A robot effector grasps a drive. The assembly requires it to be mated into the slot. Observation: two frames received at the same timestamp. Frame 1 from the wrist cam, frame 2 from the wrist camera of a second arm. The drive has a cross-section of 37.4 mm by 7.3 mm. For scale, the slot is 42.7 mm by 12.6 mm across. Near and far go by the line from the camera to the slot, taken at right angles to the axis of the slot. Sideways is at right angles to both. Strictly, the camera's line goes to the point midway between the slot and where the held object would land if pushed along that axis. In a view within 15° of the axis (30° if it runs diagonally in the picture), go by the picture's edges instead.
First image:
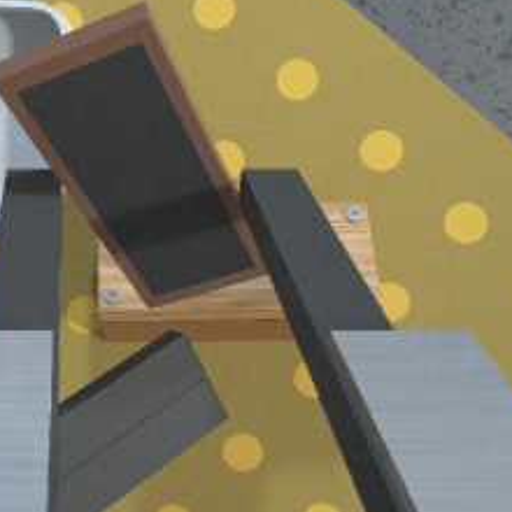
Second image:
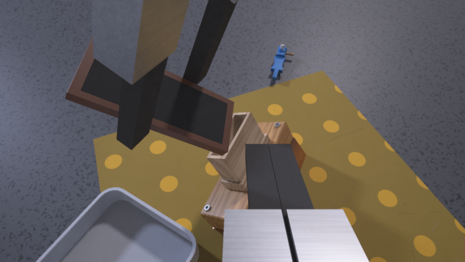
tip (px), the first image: x=207, y=282
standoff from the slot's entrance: 20.8 mm
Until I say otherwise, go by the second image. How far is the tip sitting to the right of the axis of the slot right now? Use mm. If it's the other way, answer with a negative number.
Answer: 1.8
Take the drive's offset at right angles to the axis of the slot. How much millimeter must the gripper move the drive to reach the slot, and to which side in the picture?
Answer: 1.8 mm to the left
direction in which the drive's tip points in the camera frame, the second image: [0.82, 0.34, 0.45]
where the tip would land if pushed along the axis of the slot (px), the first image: x=204, y=296
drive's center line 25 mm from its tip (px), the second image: x=194, y=113
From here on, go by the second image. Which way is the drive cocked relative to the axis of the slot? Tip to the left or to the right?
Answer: right
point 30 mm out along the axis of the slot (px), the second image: x=210, y=104
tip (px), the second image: x=228, y=127
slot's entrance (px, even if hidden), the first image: x=244, y=238
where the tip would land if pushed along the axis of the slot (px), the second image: x=242, y=148
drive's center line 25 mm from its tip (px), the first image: x=177, y=229
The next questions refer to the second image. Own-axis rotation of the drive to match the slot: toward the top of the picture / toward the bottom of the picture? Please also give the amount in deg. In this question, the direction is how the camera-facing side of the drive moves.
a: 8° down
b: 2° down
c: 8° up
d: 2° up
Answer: a
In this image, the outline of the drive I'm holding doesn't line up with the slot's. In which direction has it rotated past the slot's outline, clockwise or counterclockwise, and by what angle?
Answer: Counterclockwise, 8°.
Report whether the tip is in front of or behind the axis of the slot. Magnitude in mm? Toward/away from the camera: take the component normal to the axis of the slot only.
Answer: 23.4 mm in front
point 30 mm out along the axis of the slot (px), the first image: x=254, y=208
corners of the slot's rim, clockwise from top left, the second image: x=234, y=114, x=247, y=114, x=223, y=156, x=210, y=155
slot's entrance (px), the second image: x=229, y=134
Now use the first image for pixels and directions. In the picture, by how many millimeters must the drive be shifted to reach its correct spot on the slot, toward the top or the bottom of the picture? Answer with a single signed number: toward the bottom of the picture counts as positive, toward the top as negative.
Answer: -18.6 mm
